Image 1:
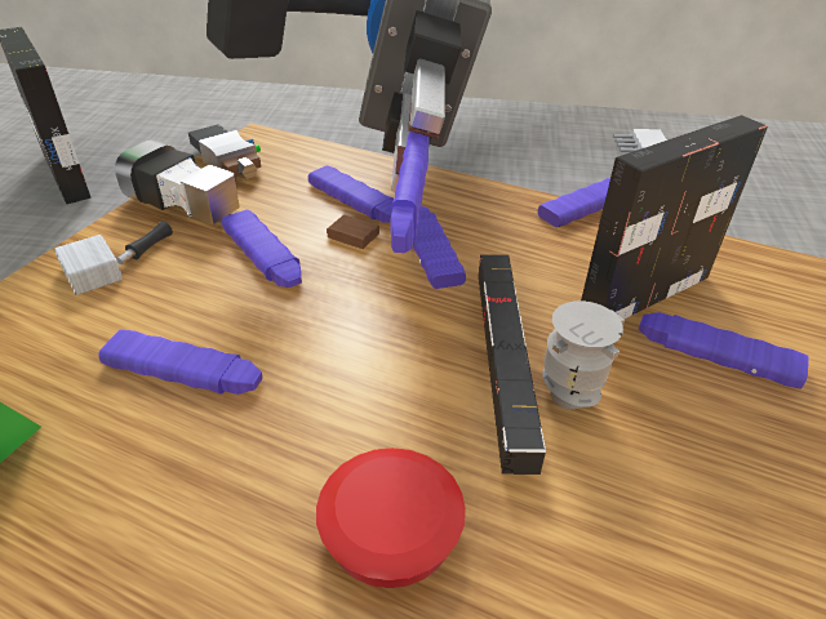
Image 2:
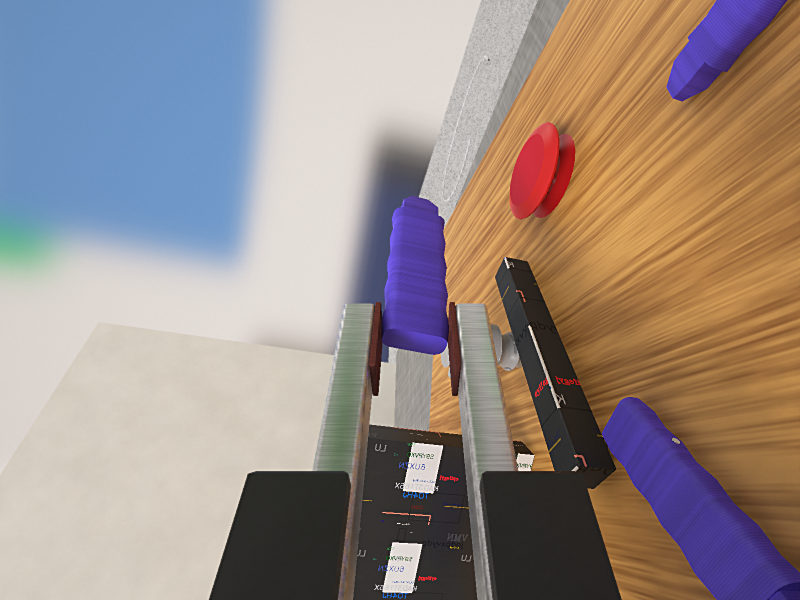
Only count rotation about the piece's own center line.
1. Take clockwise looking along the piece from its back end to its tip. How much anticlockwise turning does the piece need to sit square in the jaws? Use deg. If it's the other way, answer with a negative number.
15
